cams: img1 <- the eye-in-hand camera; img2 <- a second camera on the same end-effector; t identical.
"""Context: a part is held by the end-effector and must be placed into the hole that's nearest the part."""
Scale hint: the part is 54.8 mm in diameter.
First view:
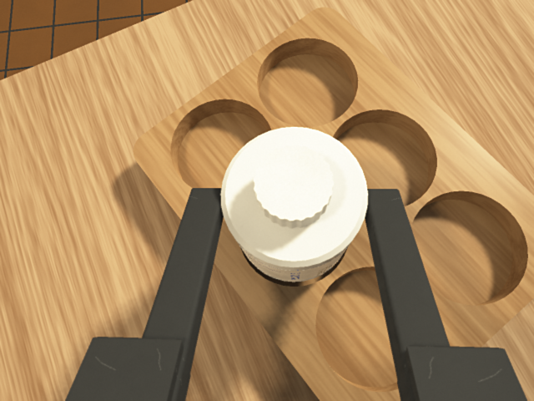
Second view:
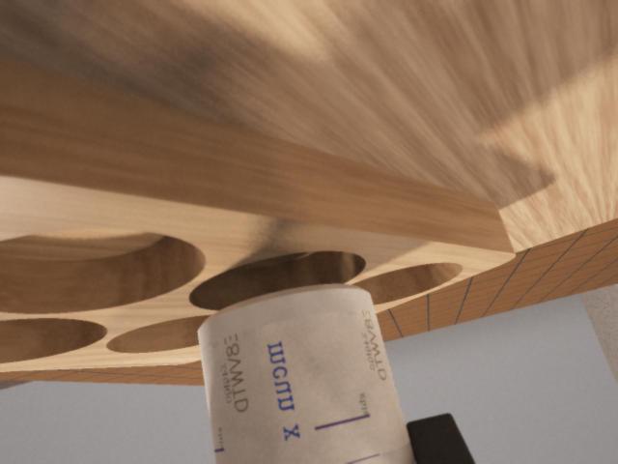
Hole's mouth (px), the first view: [293, 229]
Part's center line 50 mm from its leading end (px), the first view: [293, 196]
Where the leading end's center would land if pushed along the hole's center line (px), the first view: [293, 229]
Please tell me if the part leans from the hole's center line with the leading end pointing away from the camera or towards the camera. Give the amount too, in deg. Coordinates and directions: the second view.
0°
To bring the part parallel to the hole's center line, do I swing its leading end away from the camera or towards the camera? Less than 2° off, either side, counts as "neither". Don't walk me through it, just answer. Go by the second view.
neither
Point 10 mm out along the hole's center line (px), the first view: [293, 225]
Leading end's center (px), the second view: [284, 310]
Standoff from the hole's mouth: 8.5 mm
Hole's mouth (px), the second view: [279, 284]
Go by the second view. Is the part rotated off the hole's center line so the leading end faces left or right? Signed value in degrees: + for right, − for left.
0
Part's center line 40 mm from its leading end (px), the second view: [312, 444]
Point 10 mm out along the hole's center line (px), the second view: [285, 314]
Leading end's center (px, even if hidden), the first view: [293, 226]
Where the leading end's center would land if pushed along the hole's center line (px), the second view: [279, 284]
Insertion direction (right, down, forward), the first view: [0.06, 0.28, 0.96]
